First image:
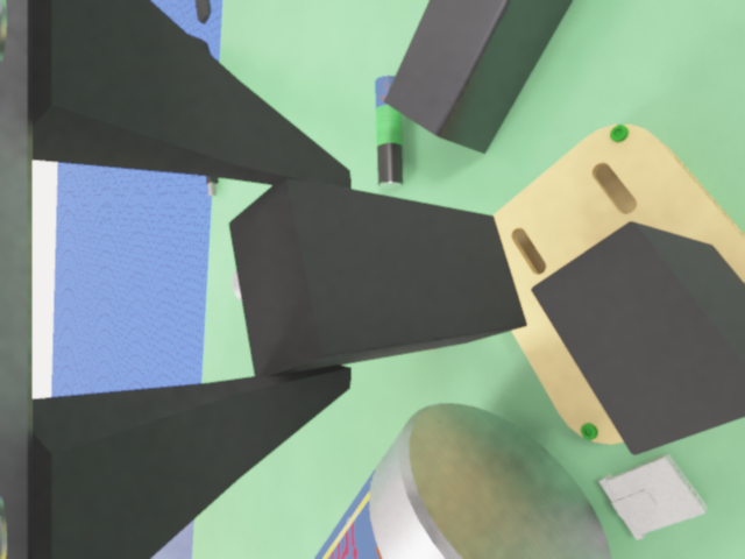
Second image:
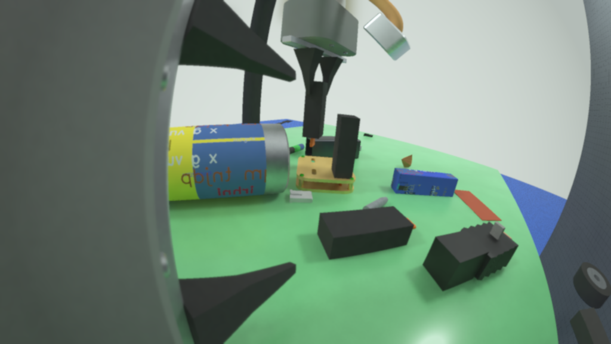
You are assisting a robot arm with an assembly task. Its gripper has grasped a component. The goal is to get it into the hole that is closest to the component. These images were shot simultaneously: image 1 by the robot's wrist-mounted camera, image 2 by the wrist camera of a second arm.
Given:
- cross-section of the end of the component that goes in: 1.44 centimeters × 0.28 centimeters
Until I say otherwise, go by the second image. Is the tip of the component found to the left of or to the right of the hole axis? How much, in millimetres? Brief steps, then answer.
Leading end at (312, 145), hole at (313, 160)
Gap along the axis ≈ 20.5 mm
Pushed straight in, it lands at (310, 162)
Its miss has a component of 2.1 px to the left
Scale that way ≈ 0.84 px/mm
Offset = 2.1 / 0.84 = 2.5 mm
So: Left, 2.5 mm
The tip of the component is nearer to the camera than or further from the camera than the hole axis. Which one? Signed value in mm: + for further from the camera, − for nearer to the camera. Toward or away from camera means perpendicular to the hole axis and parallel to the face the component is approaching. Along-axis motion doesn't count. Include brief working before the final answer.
The second image: leading end at (312, 145), hole at (313, 160)
The first image: leading end at (501, 280), hole at (528, 250)
Let g be the gap along the axis, d the offset away from the second image's camera, and s the offset to the right in the second image
s ≈ -2.5 mm
In the second image it looks 16.7 mm out along the axis: 0.95 g + 0.3 d = 16.7
In the first image it looks 8.6 mm across the axis (down is positive): -0.79 d - 0.62 s = 8.6
Solving: g = 20.4 mm, d = -8.9 mm
So: -8.9
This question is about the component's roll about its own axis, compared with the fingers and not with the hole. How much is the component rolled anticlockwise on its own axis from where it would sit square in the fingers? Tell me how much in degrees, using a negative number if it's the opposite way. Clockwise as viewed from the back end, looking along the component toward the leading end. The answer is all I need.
19
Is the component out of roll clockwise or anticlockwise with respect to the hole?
Clockwise
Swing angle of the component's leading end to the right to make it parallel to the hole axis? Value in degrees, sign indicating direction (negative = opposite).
0
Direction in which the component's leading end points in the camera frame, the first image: [0.70, 0.00, 0.71]
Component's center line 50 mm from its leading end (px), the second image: (315, 101)
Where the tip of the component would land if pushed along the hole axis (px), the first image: (536, 280)
